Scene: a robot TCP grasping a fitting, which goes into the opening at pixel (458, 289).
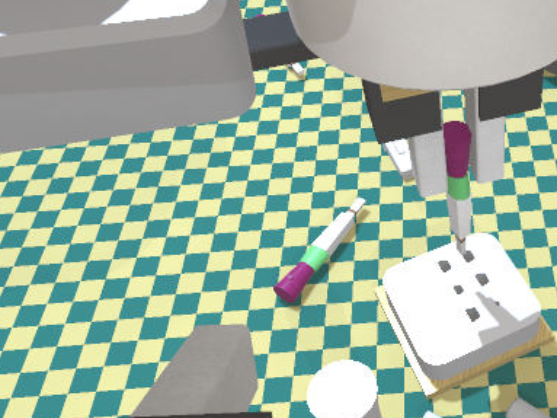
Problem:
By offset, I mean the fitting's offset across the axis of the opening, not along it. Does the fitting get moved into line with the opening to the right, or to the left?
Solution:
left
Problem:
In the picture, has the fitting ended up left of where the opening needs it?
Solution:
No
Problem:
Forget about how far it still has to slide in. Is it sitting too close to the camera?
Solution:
No
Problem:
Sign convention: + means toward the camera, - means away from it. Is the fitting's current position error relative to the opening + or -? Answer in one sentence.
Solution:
The error is -.
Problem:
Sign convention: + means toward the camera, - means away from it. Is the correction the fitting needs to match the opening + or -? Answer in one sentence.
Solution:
The correction is +.
